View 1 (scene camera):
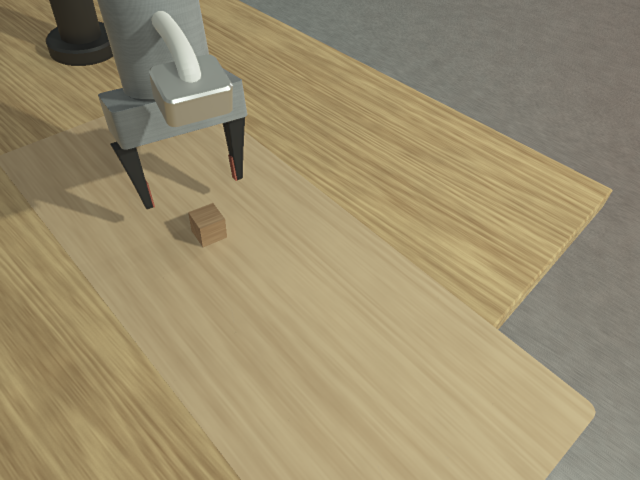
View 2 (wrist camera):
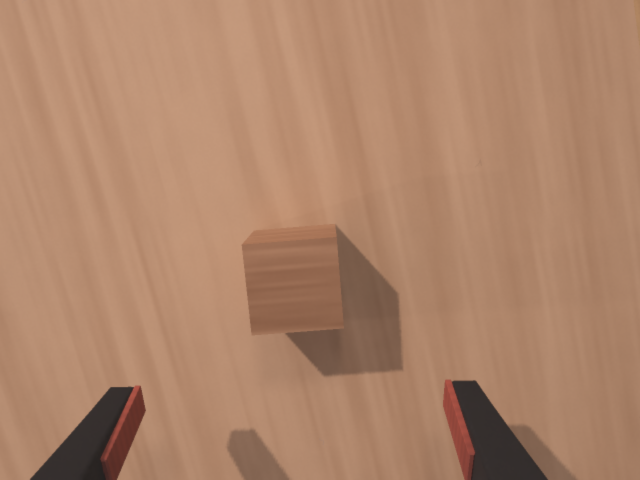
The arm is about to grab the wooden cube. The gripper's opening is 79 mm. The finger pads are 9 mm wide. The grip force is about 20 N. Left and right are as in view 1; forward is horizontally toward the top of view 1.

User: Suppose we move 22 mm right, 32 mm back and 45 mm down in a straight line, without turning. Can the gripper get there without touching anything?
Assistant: No.
